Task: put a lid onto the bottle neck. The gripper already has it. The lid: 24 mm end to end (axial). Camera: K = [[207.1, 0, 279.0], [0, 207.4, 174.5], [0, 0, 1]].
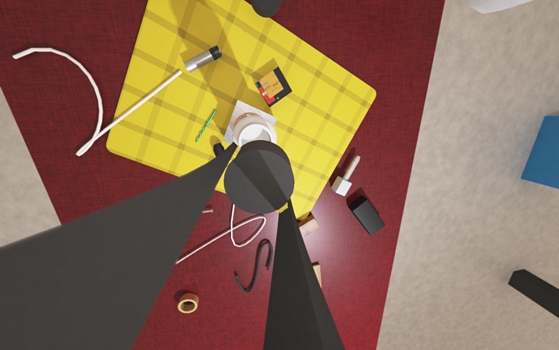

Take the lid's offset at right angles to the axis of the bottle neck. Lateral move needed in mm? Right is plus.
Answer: 3.3 mm
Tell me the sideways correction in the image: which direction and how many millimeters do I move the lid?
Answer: Right, 3.3 mm
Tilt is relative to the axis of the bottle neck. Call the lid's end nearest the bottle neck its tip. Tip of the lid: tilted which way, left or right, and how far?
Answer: 8.6° to the right
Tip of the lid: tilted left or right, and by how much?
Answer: Right by 8.6°
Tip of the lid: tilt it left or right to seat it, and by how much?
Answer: Left by 8.6°
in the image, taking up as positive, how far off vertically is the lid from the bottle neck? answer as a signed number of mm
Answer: -6.3 mm
